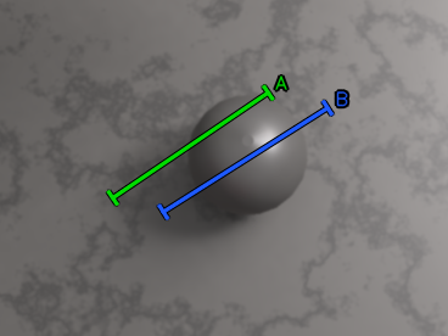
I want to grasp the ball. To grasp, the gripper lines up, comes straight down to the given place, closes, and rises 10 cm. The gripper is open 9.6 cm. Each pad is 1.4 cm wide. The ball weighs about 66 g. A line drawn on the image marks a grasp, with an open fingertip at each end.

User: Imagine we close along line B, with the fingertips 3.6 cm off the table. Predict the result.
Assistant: It's held firmly, and lifts cleanly.
